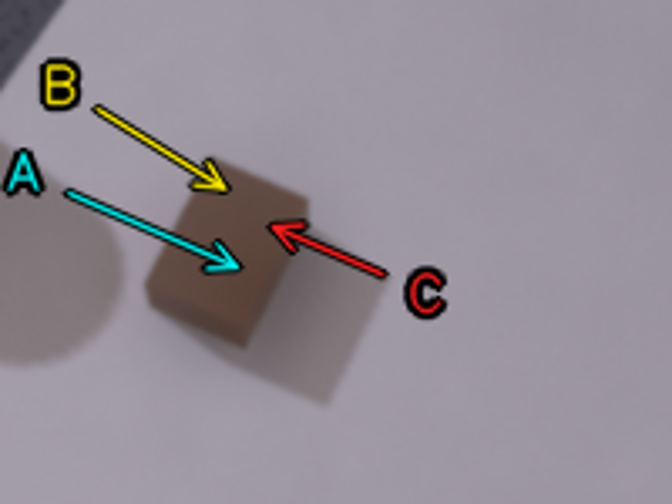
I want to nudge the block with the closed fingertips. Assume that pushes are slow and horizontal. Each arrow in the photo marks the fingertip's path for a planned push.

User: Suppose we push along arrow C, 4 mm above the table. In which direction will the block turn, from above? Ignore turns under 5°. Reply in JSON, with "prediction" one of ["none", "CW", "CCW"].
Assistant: {"prediction": "CCW"}

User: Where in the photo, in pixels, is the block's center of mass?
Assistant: [228, 253]

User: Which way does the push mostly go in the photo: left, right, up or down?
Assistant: left

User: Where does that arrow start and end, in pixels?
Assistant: From [382, 274] to [273, 227]
